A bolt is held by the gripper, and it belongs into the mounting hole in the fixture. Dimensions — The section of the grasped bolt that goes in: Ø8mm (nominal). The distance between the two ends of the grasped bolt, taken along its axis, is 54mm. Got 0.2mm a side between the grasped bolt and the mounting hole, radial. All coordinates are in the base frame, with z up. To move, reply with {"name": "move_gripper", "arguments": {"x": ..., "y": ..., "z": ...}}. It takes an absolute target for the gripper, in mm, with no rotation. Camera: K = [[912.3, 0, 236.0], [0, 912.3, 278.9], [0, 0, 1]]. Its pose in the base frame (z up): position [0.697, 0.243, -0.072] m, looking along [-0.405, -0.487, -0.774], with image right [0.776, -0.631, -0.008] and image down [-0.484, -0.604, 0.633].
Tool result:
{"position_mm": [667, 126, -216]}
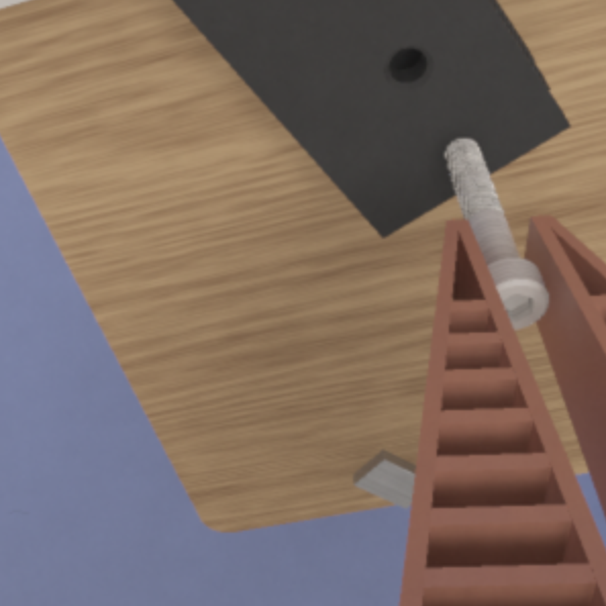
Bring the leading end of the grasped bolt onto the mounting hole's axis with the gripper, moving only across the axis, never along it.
{"name": "move_gripper", "arguments": {"x": 668, "y": 149, "z": -216}}
